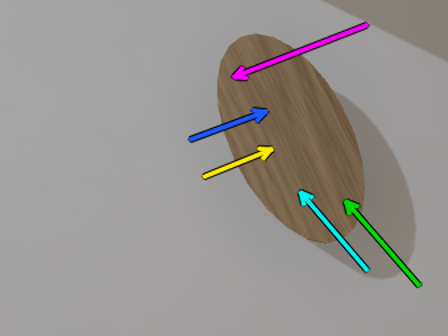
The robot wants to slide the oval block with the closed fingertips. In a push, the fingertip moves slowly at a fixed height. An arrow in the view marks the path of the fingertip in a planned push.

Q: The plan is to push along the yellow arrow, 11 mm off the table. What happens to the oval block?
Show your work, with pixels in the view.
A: The push goes from (204, 176) to (271, 149).
In the view, it goes mostly right.
The center of mass is at (291, 140).
The push's line passes through the center of mass.
Pushing right, through the center of mass, slides it with almost no turn.
Answer: It slides along with almost no turn.
